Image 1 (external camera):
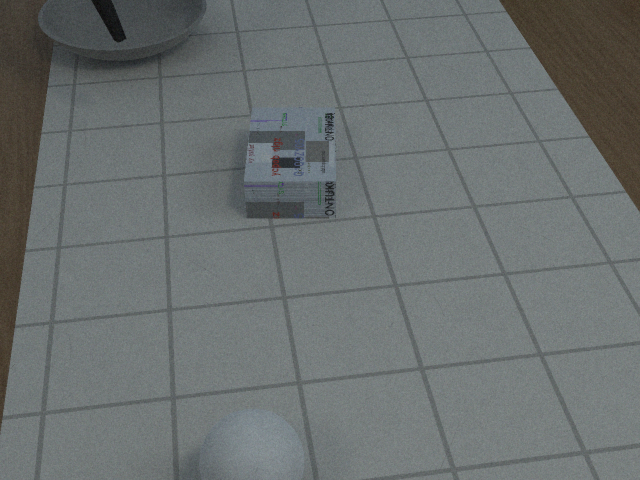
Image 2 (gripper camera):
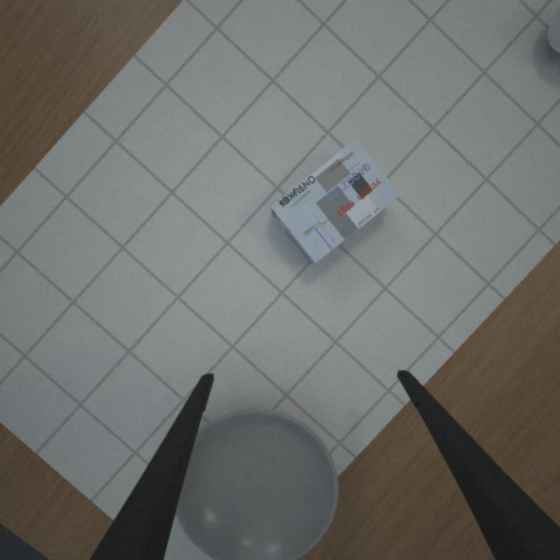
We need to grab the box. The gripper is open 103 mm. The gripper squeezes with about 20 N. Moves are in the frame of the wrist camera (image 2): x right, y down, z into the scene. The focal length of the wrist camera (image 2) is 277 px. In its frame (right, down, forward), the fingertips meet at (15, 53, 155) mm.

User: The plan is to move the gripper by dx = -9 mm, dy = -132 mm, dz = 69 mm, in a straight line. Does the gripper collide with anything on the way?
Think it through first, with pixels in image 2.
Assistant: Path of the gripper's tip: (305, 374) to (286, 182)
Height above the table: 69 mm to -3 mm
After 103 mm, a finger hits the box at (362, 224).
Answer: Yes.
